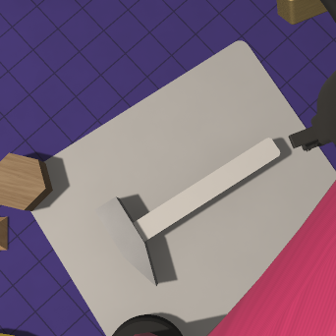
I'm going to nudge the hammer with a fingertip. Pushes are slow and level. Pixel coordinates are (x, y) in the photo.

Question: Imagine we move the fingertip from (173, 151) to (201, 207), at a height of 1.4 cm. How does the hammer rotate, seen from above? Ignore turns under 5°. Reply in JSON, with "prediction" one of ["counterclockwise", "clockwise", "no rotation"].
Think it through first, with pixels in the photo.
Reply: In the photo, it goes mostly down.
The center of mass is at (135, 231).
The push's line passes right of the center of mass.
Pushing down, right of the center of mass, turns it clockwise.
Answer: {"prediction": "clockwise"}
